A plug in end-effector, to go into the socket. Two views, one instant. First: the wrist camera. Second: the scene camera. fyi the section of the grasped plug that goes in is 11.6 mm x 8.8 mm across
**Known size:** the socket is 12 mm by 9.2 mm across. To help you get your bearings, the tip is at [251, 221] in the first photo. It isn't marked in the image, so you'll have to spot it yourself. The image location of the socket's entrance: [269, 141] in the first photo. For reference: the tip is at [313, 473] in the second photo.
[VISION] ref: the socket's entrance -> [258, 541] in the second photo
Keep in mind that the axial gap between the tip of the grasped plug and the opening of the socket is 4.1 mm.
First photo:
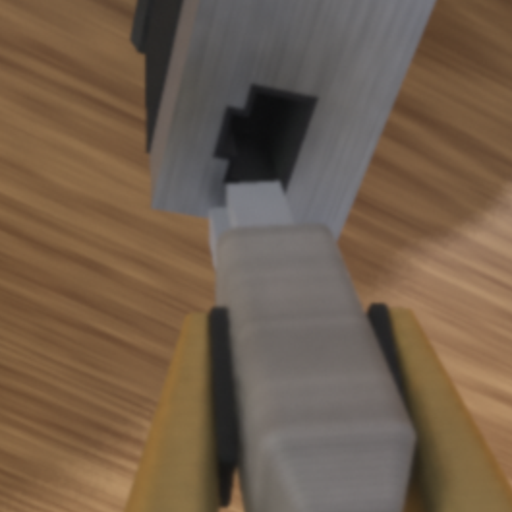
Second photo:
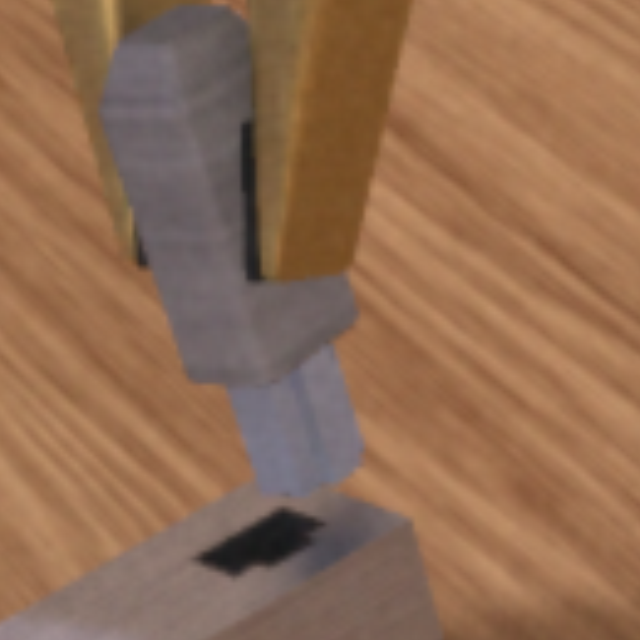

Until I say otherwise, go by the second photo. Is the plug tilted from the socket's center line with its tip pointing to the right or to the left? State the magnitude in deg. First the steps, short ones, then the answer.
Tip at [313, 473]
50 mm back along its center line: [177, 42]
If it were straight, that would be at [188, 45]
The difference has a component of 10.1 px to the left
At about 9.54 px/mm, that's 10.1 / 9.54 = 1.1 mm
Its rear end leans asin(1.1 / 50) = 1° that way, so its tip points to the right
Answer: right, 1 degree
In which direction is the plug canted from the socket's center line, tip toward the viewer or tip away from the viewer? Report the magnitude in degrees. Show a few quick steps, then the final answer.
If it were straight, the plug would be seen about 65° from end-on
It's seen about 67° from end-on
Its rear end leans 67 - 65 = 2° away from the viewer, so its tip points toward the viewer
Answer: toward, 2 degrees
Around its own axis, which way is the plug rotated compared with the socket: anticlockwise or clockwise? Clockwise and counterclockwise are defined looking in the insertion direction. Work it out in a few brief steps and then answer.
Across its tip, its midline runs from [282, 497] to [344, 449]
Matched to the socket, that would run from [274, 495] to [352, 450]
So it's rolled about 14° anticlockwise
Answer: anticlockwise
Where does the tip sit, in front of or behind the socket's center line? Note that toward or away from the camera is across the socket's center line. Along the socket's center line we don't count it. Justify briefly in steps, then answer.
The second photo: tip at [313, 473], socket at [258, 541]
The first photo: tip at [251, 221], socket at [269, 141]
Let g be the gap along the axis, d the offset away from the second photo's camera, and s the offset to the right in the second photo
s ≈ 8.2 mm
In the second photo it looks 5.7 mm out along the axis: 0.9 g + 0.43 d - 0.01 s = 5.7
In the first photo it looks 9.1 mm out along the axis: 0.45 g + 0.78 d + 0.43 s = 9.1
Solving: g = 4.2 mm, d = 4.7 mm
Answer: behind
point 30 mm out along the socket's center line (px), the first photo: [306, 277]
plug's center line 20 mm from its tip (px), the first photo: [277, 316]
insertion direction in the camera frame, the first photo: [-0.03, -0.64, 0.77]
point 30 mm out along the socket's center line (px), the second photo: [183, 296]
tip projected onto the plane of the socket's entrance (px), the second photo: [323, 504]
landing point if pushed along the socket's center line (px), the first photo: [247, 205]
